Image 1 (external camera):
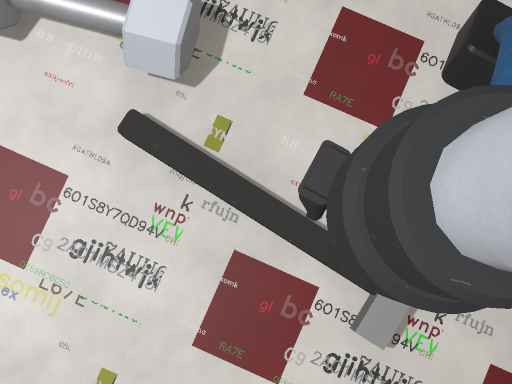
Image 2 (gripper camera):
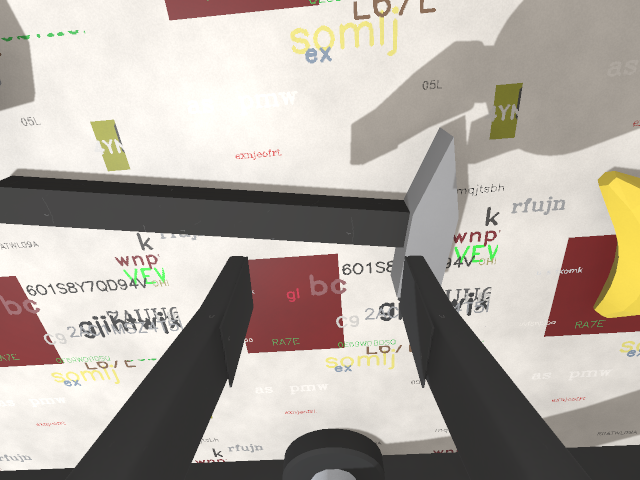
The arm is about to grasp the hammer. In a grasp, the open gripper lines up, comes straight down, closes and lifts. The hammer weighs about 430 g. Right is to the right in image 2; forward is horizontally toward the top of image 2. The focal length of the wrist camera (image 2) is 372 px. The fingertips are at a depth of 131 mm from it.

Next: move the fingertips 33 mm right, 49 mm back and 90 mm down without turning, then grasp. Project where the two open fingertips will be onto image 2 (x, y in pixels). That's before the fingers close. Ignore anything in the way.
[335, 266] and [420, 266]

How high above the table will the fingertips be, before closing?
11 mm

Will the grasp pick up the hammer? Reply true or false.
false

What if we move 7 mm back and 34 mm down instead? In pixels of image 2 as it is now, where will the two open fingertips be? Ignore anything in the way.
[265, 253] and [386, 252]

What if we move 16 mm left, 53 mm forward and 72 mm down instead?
[234, 98] and [349, 96]

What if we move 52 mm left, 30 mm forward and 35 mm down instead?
[129, 170] and [261, 169]

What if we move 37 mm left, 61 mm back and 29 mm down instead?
[197, 351] and [303, 351]

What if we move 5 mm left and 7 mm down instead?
[240, 271] and [384, 271]

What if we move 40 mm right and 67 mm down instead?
[353, 208] and [457, 208]

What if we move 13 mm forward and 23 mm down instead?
[258, 220] and [394, 219]
